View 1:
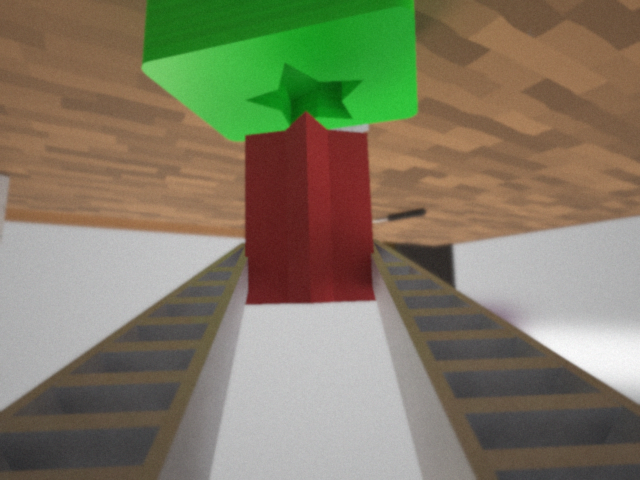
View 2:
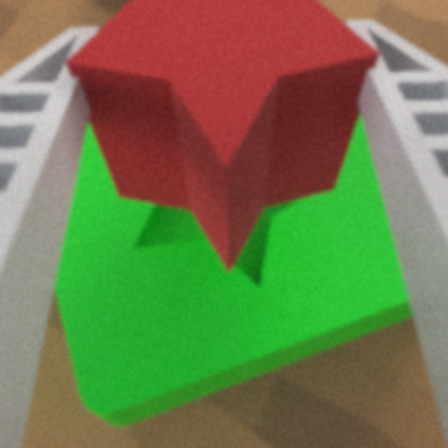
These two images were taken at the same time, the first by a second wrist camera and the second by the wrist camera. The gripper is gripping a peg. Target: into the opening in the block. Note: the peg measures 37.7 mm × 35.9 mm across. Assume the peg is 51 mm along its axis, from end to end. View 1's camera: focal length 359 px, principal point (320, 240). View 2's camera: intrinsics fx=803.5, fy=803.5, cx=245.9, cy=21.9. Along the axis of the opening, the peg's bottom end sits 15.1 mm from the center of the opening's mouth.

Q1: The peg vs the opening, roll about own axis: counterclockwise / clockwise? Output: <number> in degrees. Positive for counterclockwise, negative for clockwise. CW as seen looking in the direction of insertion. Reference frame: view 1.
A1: -17
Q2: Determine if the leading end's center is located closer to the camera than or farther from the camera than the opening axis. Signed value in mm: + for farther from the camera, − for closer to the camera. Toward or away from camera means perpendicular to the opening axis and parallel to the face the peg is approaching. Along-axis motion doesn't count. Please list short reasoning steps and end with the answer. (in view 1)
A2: View 1: leading end at (306, 142), opening at (307, 100)
View 2: leading end at (226, 160), opening at (223, 183)
Let g be the gap along the axis, d the offset away from view 1's camera, and s the offset to the right in view 1
s ≈ -0.4 mm
In view 1 it looks 12.6 mm out along the axis: 0.87 g + 0.5 d = 12.6
In view 2 it looks 4.0 mm out along the axis: 0.33 g + 0.94 d - 0.04 s = 4.0
Solving: g = 15.1 mm, d = -1.1 mm
=> -1.1
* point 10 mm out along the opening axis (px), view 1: (307, 129)
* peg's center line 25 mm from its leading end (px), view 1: (308, 217)
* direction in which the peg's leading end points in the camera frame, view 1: [-0.03, -0.99, 0.16]
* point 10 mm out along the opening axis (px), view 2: (223, 165)
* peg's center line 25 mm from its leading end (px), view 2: (224, 102)
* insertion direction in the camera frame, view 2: [-0.03, 0.51, 0.86]
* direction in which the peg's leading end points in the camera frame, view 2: [-0.01, 0.50, 0.87]
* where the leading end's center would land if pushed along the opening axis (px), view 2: (225, 188)
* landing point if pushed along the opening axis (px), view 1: (306, 99)
